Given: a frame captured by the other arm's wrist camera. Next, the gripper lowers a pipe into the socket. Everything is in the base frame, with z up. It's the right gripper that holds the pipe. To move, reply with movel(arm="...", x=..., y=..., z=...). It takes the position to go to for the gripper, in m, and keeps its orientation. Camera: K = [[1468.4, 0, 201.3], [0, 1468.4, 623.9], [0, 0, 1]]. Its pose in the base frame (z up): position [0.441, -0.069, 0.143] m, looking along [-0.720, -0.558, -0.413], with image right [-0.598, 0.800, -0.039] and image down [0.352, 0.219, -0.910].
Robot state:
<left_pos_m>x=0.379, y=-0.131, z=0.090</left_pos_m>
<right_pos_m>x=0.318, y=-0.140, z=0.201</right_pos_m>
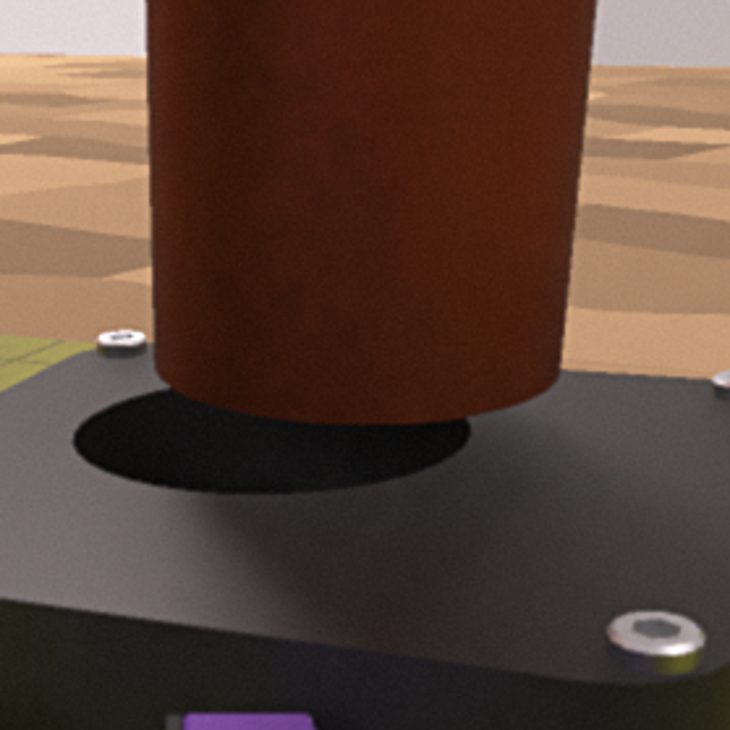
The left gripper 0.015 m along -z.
movel(arm="left", x=0.379, y=-0.131, z=0.075)
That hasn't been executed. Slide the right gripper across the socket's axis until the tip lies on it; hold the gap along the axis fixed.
movel(arm="right", x=0.321, y=-0.148, z=0.201)
